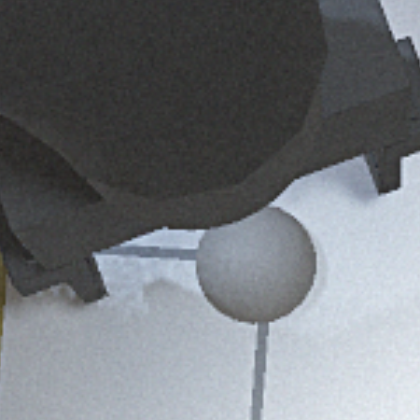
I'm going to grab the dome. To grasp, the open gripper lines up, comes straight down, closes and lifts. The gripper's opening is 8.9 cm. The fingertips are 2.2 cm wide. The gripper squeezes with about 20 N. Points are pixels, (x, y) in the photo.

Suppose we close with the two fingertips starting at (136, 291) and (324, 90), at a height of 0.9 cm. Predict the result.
It slips out as the fingers close.
